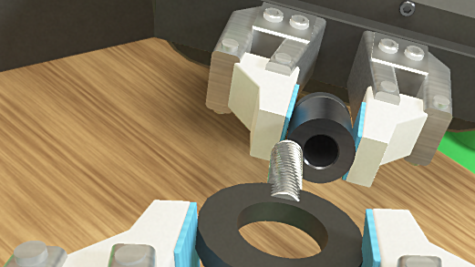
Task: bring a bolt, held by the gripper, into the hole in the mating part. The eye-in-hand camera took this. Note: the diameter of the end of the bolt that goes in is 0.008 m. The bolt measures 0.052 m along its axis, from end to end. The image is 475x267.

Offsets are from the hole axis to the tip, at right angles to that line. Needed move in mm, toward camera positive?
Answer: 0.6 mm
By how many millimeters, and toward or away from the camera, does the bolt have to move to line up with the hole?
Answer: 0.6 mm toward the camera.
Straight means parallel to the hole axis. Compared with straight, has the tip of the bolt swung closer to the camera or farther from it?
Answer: closer
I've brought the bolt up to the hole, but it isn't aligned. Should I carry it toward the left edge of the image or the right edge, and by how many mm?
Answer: The right edge, 8.3 mm
